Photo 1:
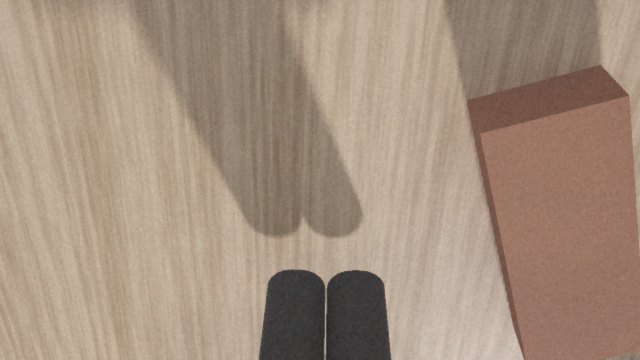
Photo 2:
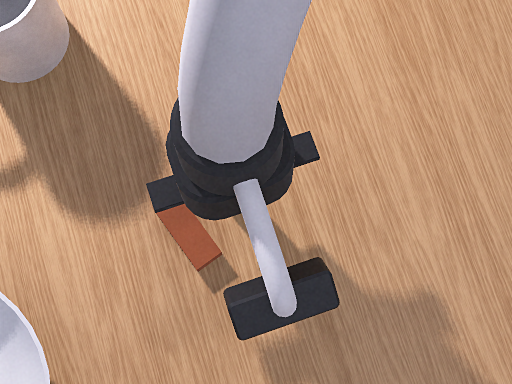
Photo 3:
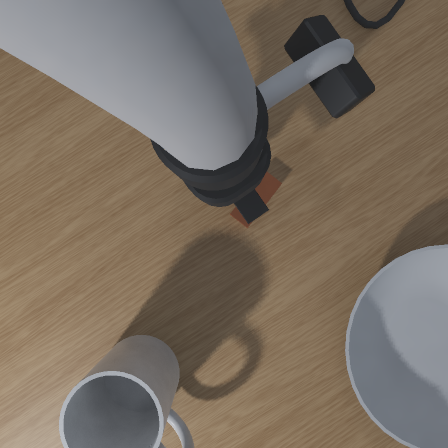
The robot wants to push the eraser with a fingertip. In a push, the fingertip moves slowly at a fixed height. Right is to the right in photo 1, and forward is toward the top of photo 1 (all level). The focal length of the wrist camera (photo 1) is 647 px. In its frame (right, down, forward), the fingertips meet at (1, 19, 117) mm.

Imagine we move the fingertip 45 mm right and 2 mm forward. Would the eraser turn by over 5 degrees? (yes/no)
yes

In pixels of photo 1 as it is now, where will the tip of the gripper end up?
(577, 280)

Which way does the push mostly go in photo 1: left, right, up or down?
right

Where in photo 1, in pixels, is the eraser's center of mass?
(561, 233)

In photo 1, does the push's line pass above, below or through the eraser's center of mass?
Below it
